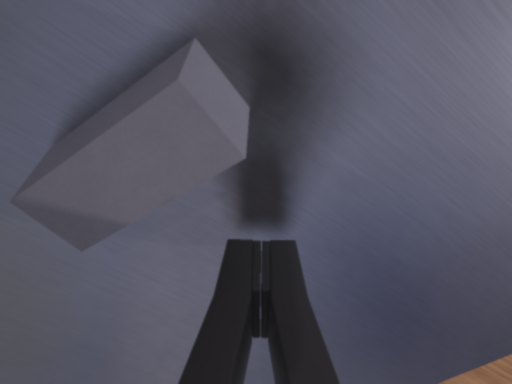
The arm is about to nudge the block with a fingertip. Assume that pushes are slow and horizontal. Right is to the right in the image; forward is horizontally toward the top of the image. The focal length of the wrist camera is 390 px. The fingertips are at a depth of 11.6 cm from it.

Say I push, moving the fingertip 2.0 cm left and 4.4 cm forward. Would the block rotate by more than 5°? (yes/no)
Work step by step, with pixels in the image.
The push goes from (261, 266) to (174, 140).
In the image, it goes mostly up.
The center of mass is at (134, 152). Projected to the push's height, it's at (131, 158).
The push's line passes right of the center of mass.
Pushing up, right of the center of mass, turns it counterclockwise.
Answer: yes

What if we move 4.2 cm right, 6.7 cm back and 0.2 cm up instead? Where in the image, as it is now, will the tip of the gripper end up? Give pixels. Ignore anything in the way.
(365, 379)

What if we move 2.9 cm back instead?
(260, 320)
